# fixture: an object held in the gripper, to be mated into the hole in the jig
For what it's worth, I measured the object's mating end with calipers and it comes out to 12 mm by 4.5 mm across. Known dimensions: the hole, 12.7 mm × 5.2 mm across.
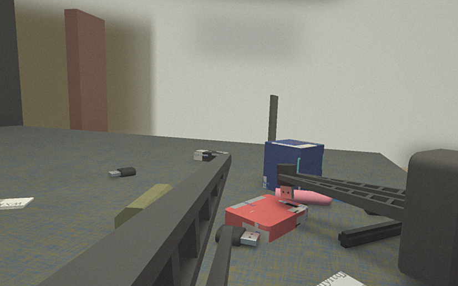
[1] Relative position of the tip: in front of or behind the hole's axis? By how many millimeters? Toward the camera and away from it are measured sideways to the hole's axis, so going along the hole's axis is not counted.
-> Hard to tell from this view: probably between 16.0 mm in front and 5.0 mm in front. I'd look again from closer, or from another side.
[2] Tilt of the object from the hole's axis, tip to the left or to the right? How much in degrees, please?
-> 5 degrees right
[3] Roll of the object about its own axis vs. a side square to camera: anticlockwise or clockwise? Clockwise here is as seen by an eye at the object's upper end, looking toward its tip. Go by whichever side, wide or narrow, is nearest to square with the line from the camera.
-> clockwise
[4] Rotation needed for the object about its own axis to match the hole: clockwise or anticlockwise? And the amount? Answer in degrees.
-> Can't tell exactly from this view: probably between 26 degrees clockwise and 9 degrees anticlockwise. A closer look or another angle would help.
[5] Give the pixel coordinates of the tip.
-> (287, 198)
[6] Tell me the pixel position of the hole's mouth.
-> (291, 205)
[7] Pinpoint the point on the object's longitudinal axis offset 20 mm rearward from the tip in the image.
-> (286, 176)
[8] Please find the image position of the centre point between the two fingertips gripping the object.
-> (283, 175)
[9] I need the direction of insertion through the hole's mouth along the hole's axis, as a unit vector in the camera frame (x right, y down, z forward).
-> [-0.05, 0.99, 0.15]
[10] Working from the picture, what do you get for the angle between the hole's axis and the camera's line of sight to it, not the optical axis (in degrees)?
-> 70
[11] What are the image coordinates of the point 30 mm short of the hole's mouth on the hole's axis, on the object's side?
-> (293, 174)
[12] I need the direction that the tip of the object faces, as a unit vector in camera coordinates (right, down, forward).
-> [0.04, 1.00, 0.07]
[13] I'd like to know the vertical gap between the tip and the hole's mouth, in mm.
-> 9.1
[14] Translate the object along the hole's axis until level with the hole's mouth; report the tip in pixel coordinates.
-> (286, 207)
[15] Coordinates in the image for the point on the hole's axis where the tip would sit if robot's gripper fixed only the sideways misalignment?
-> (292, 196)
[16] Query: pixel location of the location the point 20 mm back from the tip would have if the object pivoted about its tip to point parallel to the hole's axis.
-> (288, 176)
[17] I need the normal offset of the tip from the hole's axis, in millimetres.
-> 8.3
